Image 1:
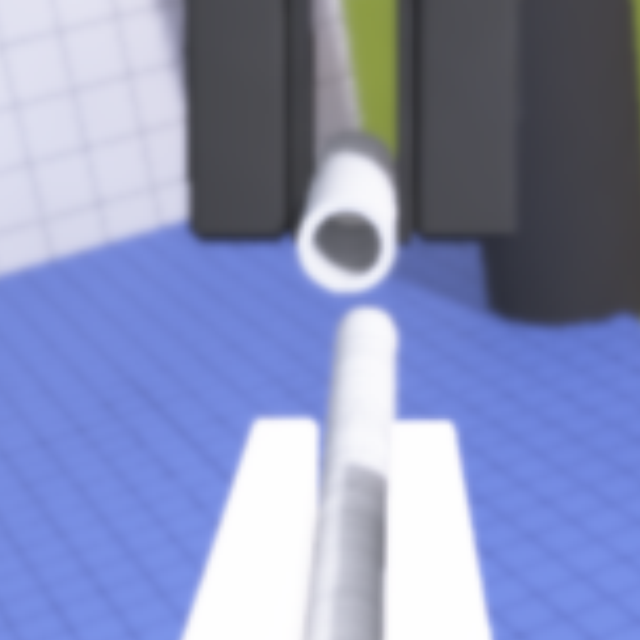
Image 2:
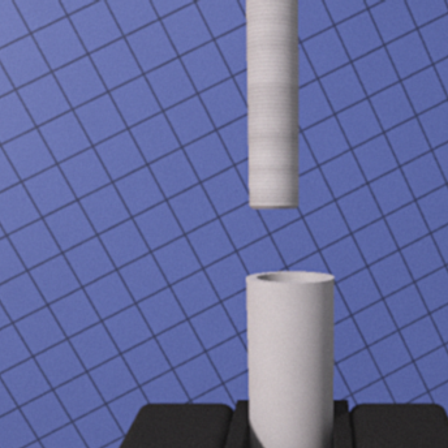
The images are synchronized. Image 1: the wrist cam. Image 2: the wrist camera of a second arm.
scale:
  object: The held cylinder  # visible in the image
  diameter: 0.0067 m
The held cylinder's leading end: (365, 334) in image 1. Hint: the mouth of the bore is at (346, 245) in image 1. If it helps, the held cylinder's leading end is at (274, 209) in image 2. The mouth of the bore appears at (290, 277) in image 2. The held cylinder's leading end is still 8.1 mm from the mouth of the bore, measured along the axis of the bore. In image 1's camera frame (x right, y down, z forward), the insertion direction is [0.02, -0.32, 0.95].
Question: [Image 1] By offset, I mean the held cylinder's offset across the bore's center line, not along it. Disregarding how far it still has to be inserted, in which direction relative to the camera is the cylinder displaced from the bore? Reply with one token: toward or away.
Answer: away
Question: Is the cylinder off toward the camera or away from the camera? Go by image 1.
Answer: away from the camera
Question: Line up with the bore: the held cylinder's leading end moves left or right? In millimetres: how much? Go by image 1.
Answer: Left, 3.2 mm
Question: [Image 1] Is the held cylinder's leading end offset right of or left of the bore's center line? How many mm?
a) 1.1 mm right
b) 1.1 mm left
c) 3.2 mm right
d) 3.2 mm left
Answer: c
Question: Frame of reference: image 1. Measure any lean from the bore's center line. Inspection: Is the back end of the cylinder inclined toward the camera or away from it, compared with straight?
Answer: The back end is inclined 2° away from the camera.
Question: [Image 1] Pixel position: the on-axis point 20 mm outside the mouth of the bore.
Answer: (340, 294)
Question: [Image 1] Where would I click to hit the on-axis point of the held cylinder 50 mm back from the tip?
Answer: (352, 531)
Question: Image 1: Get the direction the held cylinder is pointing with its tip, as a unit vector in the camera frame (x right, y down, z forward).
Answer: [0.03, -0.36, 0.93]
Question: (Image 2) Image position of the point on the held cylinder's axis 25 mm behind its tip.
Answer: (272, 10)
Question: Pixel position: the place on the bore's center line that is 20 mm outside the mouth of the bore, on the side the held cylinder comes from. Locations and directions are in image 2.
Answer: (289, 110)
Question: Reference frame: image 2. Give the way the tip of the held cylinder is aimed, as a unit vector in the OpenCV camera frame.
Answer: [0.00, 0.98, 0.20]
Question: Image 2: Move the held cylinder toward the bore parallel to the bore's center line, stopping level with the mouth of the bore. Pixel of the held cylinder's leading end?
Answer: (274, 268)
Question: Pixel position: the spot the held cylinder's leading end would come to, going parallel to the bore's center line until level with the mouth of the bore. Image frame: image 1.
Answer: (367, 313)
